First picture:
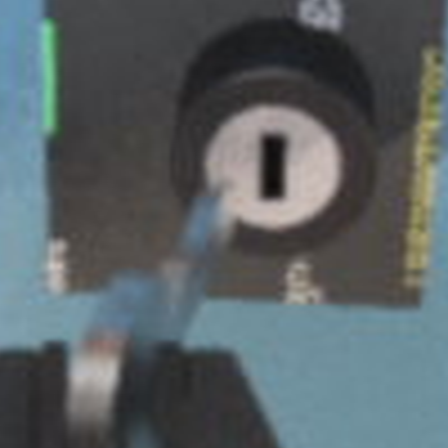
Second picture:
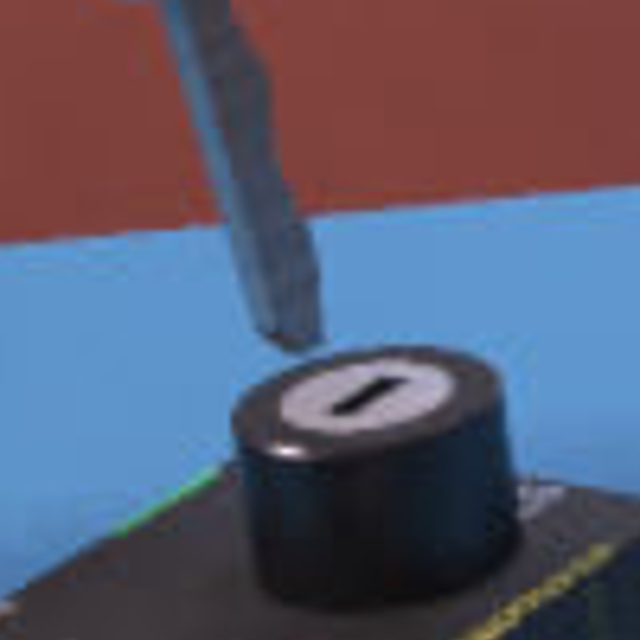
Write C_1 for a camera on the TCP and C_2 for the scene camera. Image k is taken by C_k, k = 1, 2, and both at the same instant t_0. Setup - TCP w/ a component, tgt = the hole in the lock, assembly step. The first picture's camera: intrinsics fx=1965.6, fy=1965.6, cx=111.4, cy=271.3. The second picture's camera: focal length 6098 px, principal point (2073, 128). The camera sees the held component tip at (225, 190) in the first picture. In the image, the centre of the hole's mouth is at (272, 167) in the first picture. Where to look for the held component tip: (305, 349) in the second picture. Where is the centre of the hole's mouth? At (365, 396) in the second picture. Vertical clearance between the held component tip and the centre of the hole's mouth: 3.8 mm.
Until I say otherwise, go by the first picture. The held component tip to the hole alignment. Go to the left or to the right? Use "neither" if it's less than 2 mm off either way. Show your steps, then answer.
Tip at (225, 190), hole at (272, 167)
Gap along the axis ≈ 3.8 mm
Pushed straight in, it lands at (227, 173)
Its miss has a component of 44.6 px to the left
Scale that way ≈ 10.03 px/mm
Offset = 44.6 / 10.03 = 4.4 mm
Final answer: Right

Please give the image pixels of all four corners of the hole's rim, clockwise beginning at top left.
(260, 132), (288, 133), (285, 202), (257, 201)

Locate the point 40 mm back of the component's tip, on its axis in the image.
(123, 404)

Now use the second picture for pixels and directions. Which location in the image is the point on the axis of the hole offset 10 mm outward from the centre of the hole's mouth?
(347, 279)

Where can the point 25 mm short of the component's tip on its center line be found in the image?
(218, 49)

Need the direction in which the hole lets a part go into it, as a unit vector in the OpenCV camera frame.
[0.04, 0.93, 0.37]

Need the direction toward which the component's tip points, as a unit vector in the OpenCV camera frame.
[0.18, 0.94, 0.30]

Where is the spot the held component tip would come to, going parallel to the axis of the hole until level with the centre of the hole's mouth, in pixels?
(312, 393)

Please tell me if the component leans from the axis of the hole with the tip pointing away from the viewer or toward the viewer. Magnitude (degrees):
Toward, 6°

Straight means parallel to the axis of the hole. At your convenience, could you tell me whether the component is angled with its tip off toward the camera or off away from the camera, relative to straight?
Toward
